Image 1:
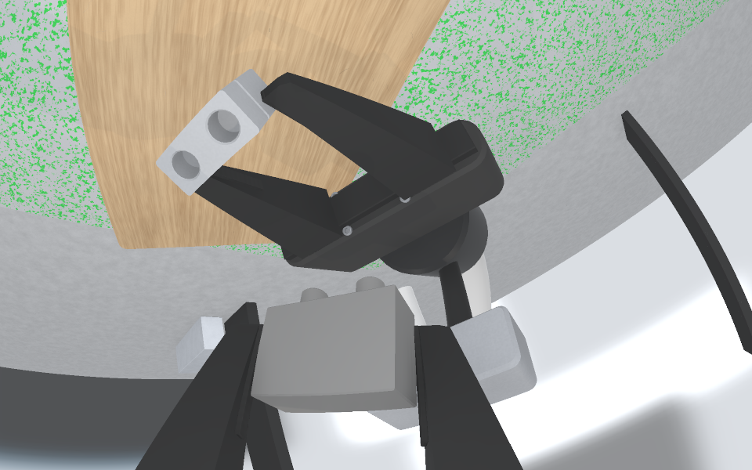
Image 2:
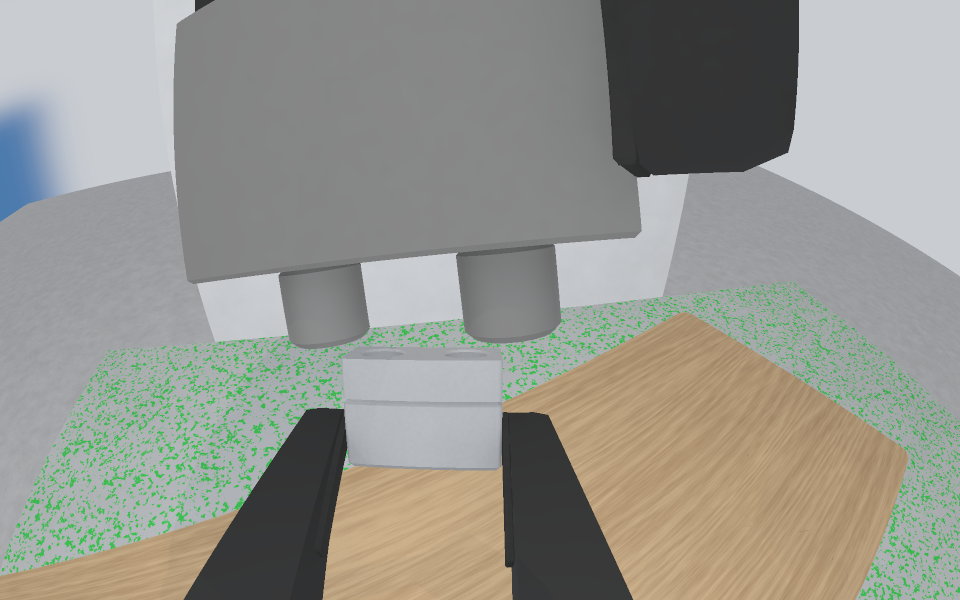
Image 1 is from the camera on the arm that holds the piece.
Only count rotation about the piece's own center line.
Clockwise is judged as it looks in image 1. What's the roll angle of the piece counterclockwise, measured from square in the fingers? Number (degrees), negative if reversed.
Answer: +20.7
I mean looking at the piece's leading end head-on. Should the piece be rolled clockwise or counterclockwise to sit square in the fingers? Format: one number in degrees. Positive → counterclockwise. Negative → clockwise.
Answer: +20.7
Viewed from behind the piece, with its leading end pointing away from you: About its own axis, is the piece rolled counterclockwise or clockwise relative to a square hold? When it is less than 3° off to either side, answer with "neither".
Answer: counterclockwise
